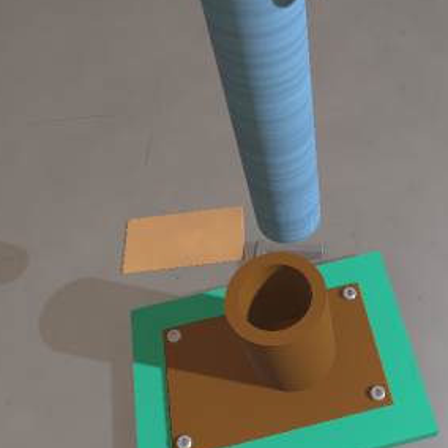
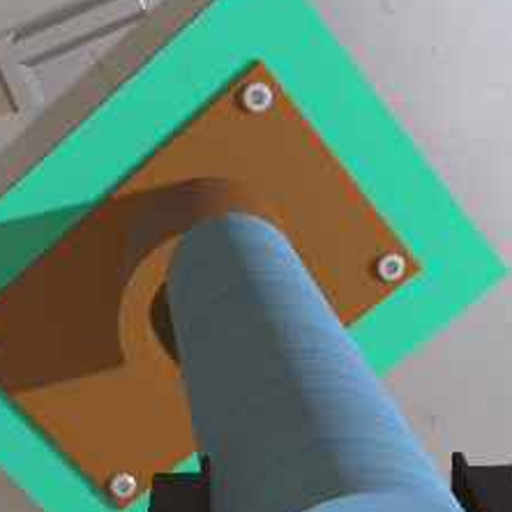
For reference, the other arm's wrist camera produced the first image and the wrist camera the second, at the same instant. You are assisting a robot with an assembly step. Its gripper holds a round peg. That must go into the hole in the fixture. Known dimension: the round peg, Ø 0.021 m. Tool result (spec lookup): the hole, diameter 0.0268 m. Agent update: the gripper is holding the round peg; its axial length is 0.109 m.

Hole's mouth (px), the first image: x=275, y=296
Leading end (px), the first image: x=288, y=216
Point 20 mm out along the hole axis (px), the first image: x=266, y=270
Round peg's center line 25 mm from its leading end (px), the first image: x=280, y=168
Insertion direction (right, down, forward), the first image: [0.07, 0.52, 0.85]
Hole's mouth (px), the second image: x=218, y=328
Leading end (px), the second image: x=232, y=280
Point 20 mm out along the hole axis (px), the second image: x=223, y=360
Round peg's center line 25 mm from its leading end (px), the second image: x=249, y=322
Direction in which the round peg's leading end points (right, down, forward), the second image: [-0.09, -0.42, 0.90]
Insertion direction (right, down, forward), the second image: [-0.05, -0.43, 0.90]
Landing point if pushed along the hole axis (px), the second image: x=223, y=239
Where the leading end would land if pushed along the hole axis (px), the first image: x=298, y=261
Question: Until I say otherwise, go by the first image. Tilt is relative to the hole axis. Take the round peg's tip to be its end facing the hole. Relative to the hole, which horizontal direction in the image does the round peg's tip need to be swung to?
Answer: Right
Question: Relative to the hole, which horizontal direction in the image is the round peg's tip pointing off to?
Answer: Left
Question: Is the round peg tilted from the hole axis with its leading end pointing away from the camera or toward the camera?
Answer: Away
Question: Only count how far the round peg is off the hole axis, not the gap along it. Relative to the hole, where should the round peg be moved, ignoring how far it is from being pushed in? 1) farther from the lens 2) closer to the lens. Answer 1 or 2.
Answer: 2
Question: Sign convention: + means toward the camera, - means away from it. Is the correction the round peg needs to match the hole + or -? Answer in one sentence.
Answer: The correction is +.
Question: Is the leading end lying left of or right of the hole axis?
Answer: Right
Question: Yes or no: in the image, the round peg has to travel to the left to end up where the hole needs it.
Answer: Yes
